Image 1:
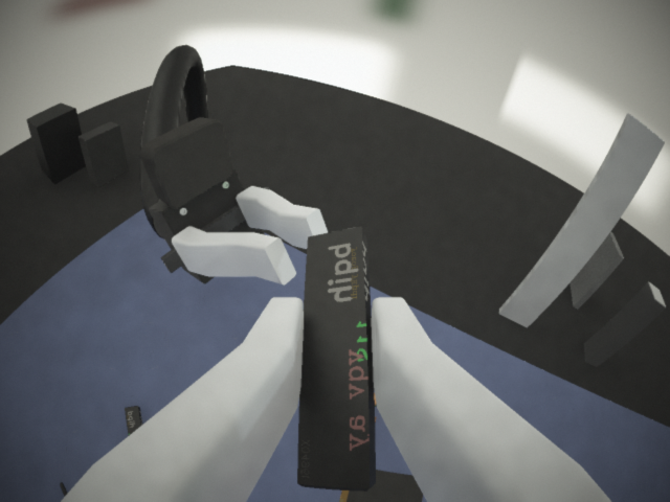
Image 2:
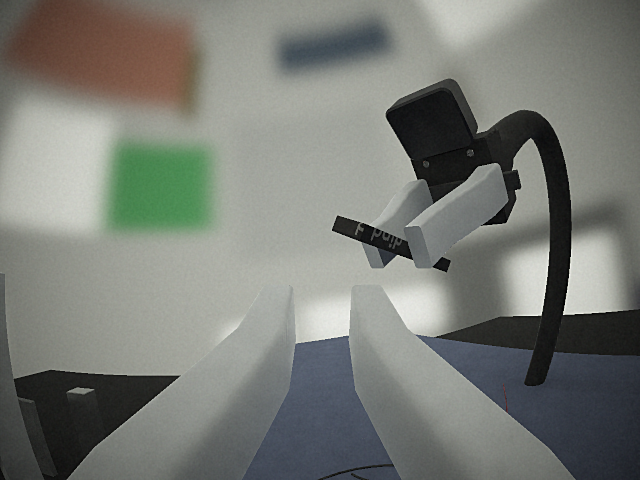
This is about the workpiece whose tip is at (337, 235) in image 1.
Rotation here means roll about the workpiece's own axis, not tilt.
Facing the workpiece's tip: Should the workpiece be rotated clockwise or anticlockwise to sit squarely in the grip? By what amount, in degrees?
18.4° anticlockwise

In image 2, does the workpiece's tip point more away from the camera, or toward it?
Toward

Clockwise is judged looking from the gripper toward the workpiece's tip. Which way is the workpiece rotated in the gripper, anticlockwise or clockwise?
Anticlockwise

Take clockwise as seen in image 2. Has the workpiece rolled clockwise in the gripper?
Yes
